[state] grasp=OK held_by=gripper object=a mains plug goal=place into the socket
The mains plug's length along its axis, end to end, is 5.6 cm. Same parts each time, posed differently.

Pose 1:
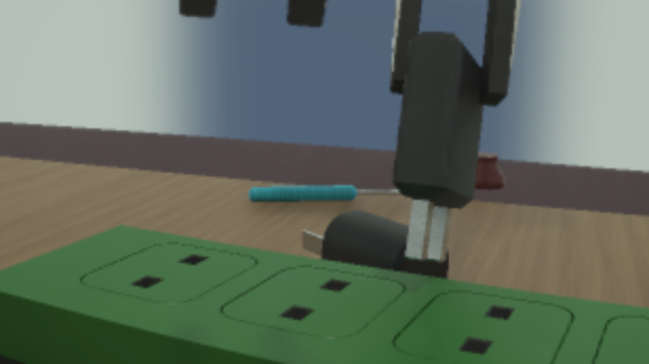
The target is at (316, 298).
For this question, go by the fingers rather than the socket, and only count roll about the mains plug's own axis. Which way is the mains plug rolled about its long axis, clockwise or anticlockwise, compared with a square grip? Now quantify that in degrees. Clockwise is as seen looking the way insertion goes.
clockwise, 17°

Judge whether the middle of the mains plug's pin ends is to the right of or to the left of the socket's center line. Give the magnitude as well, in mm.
right, 27 mm

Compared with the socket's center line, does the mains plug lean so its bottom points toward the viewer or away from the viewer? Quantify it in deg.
toward, 16°

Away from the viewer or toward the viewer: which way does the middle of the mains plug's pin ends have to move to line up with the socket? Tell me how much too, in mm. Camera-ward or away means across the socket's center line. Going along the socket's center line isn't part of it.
toward, 15 mm
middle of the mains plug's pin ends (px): (426, 260)
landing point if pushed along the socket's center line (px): (424, 283)
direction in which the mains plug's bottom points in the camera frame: [-0.14, 0.99, -0.07]

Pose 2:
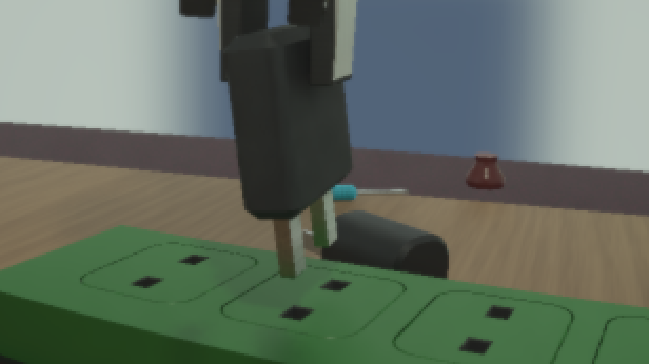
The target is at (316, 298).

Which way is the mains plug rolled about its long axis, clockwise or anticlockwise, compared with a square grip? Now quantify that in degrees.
clockwise, 5°

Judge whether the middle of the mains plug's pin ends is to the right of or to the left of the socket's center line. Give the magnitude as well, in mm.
left, 2 mm

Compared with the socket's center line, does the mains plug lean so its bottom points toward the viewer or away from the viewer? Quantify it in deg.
away, 1°

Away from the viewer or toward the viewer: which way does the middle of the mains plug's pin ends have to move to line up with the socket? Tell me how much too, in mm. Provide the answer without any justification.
toward, 1 mm
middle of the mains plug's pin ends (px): (310, 258)
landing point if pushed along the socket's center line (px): (309, 297)
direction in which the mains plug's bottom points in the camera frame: [0.11, 0.97, 0.21]

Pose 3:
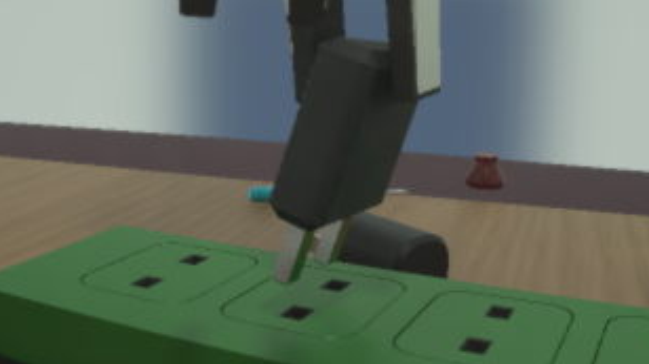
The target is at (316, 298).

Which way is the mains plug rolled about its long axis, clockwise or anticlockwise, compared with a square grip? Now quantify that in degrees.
anticlockwise, 1°

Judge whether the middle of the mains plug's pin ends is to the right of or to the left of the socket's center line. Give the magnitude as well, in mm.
left, 3 mm

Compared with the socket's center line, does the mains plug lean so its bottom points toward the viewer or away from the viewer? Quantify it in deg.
away, 3°

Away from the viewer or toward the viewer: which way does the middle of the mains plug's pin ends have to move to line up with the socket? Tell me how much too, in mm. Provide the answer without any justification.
away, 5 mm
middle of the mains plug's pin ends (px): (305, 270)
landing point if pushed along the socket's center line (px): (304, 304)
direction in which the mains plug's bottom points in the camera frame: [-0.31, 0.92, 0.24]

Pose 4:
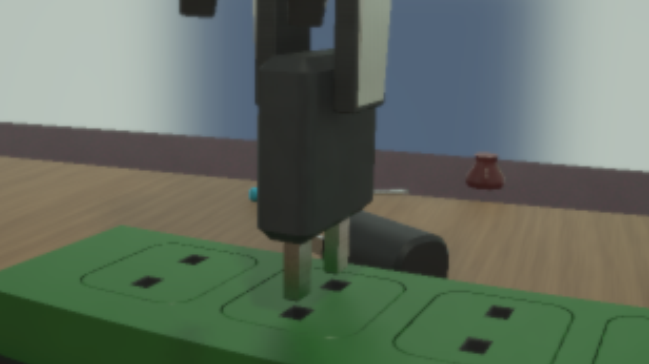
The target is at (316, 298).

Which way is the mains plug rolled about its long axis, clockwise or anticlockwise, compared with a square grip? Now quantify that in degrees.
0°

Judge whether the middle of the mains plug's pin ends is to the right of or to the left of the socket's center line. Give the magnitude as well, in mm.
0 mm

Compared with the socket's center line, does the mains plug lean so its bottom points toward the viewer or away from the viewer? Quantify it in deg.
0°

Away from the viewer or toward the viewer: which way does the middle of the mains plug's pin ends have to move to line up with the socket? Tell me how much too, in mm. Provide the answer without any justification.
0 mm
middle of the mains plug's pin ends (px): (317, 283)
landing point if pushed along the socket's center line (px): (316, 298)
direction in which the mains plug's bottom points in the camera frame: [-0.01, 0.98, 0.20]
